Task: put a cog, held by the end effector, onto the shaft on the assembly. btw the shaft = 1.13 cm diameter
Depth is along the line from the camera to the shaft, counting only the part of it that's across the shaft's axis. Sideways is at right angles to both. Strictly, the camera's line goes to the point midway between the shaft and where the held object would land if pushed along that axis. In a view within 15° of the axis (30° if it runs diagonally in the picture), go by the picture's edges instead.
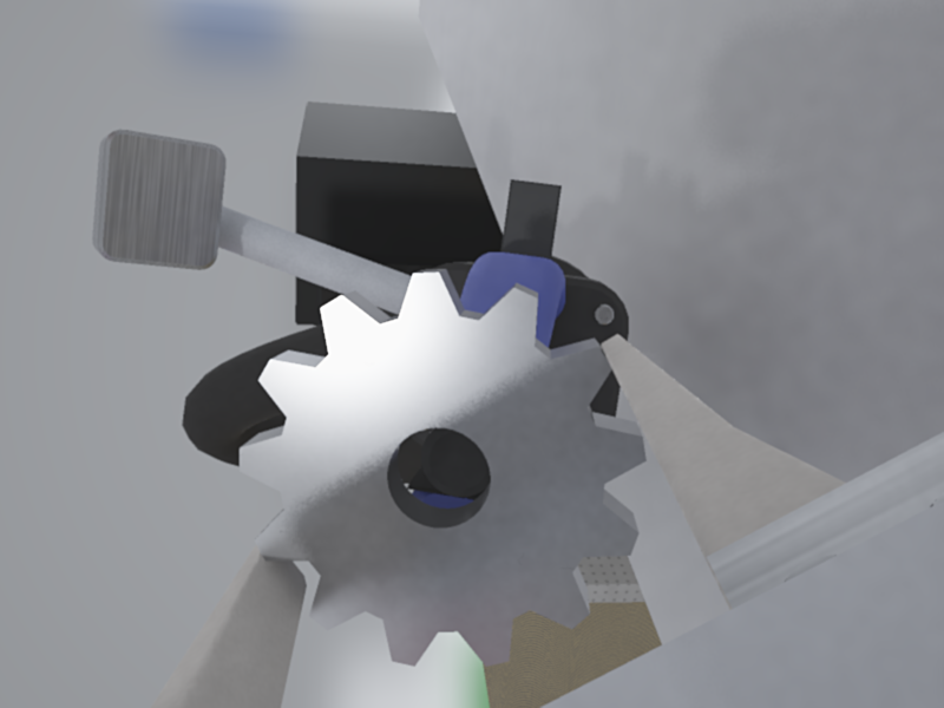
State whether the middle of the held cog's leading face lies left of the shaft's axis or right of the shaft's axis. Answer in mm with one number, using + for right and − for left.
-2
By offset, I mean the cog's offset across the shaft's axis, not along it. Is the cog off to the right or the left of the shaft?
It's off to the left.
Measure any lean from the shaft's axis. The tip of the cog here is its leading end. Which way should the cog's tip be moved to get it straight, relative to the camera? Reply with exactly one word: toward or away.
away
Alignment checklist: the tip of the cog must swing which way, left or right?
right
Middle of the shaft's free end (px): [458, 460]
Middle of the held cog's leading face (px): [445, 461]
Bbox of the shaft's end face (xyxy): [429, 431, 488, 489]
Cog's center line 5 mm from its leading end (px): [441, 472]
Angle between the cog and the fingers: 11.5°
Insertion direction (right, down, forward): [0.12, -0.10, 0.99]
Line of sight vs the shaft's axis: 15.8°
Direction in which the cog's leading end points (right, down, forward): [0.09, -0.15, 0.98]
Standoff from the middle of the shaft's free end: 2 mm
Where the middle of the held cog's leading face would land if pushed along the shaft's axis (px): [447, 458]
